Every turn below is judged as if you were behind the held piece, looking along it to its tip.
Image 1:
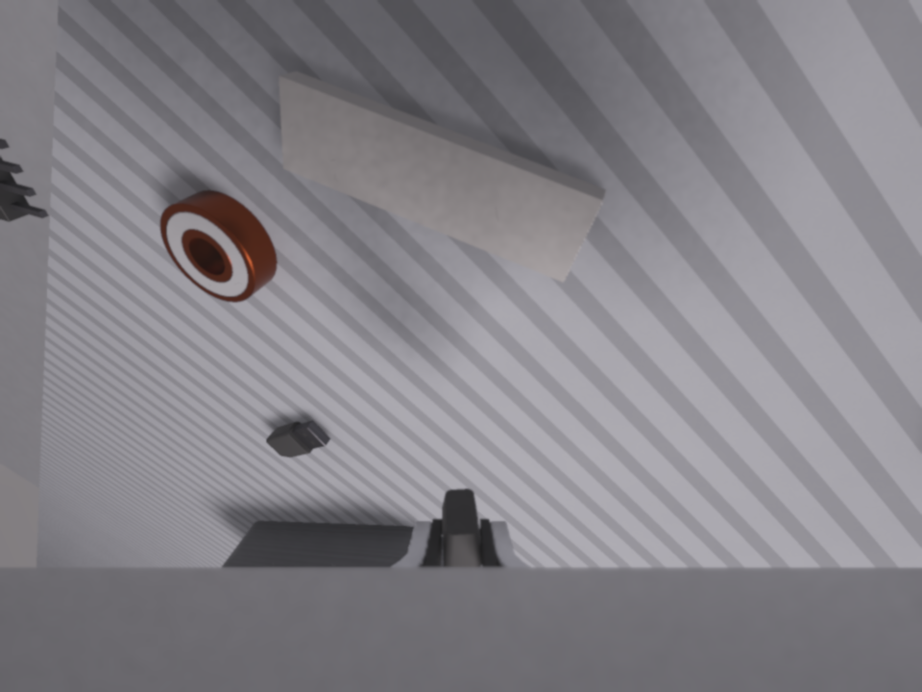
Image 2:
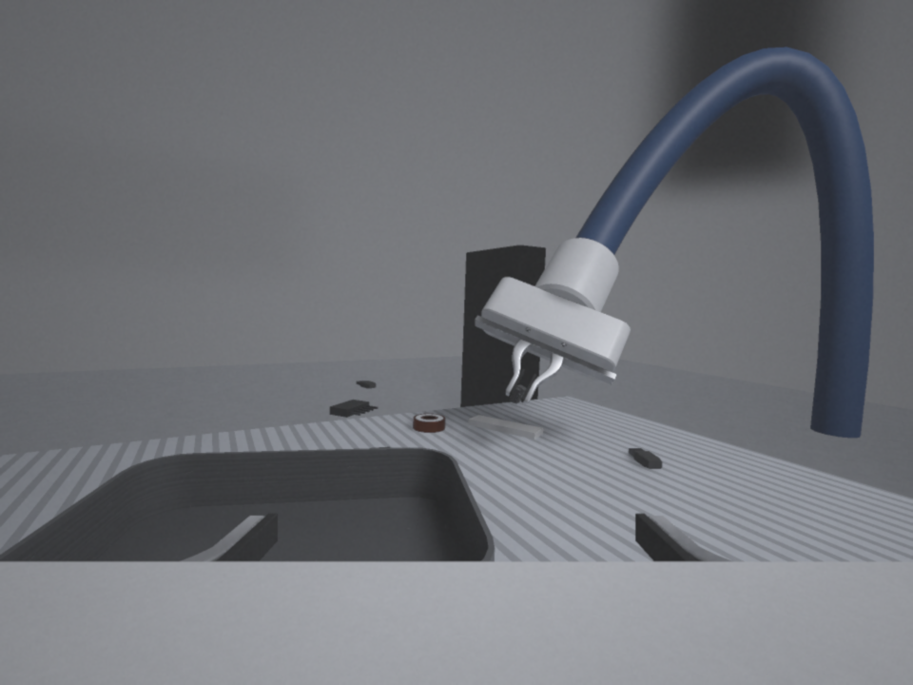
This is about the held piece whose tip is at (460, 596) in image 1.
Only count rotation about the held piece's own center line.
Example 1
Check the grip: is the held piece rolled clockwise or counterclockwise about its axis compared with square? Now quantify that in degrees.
4° counterclockwise
